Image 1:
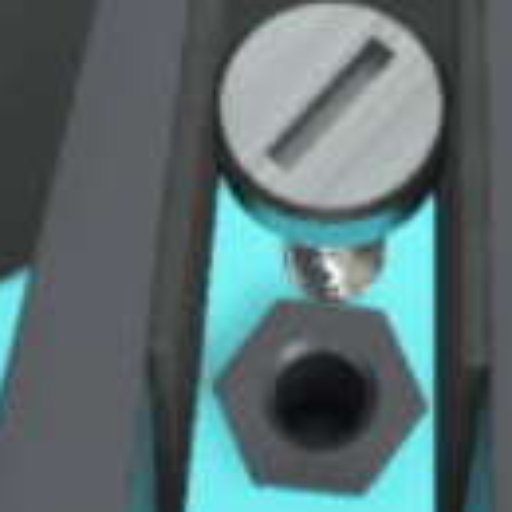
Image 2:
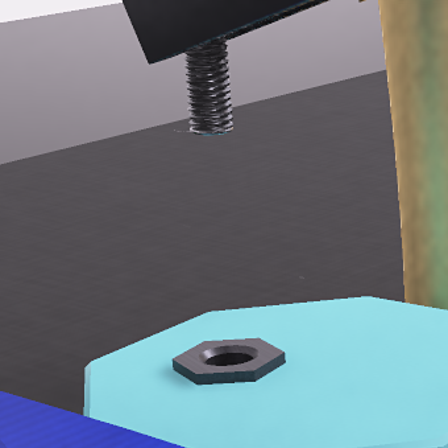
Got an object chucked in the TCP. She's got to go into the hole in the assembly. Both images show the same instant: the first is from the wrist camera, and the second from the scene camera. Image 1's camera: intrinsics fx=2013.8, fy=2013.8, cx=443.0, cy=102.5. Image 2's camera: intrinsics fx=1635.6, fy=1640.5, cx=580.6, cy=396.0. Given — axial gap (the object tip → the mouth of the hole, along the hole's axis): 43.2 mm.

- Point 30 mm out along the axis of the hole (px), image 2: (213, 201)
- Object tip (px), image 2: (211, 130)
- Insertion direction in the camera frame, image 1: [-0.07, 0.40, 0.92]
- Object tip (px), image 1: (334, 256)
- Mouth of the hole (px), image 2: (228, 355)
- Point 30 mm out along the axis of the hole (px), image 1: (324, 298)
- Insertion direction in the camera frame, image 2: [0.02, 0.93, 0.37]
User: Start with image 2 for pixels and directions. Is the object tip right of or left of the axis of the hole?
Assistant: Right
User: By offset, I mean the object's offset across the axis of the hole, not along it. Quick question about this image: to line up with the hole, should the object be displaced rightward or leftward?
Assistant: It should be displaced leftward.
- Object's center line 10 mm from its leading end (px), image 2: (207, 75)
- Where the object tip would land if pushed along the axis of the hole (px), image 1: (326, 402)
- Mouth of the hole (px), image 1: (320, 393)
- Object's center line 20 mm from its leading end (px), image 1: (332, 170)
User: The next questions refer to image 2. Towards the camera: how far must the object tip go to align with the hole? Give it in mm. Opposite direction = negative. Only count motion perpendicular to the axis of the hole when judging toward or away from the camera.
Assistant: 0.1
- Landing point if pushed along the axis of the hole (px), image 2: (234, 354)
